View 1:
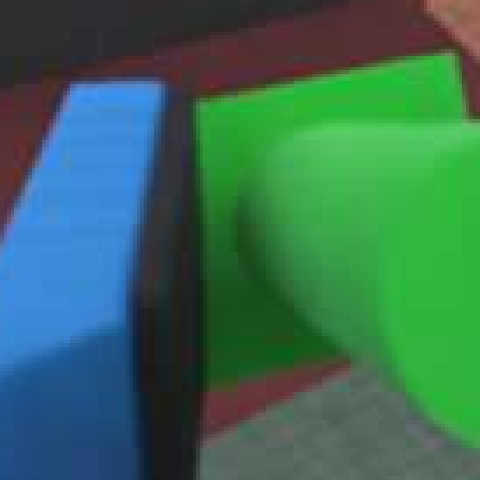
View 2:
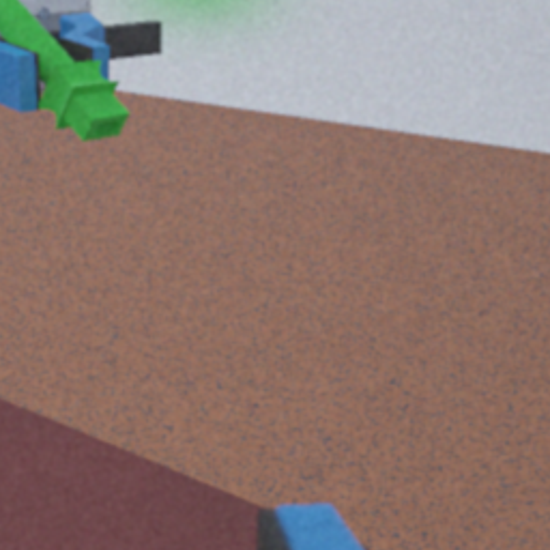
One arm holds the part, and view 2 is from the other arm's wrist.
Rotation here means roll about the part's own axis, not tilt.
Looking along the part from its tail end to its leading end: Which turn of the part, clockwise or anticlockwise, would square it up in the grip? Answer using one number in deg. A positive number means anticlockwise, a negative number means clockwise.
-10
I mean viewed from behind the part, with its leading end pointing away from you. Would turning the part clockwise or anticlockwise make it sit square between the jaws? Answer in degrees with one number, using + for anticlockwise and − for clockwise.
-10
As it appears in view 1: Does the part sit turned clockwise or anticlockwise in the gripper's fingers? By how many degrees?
Anticlockwise, 10°
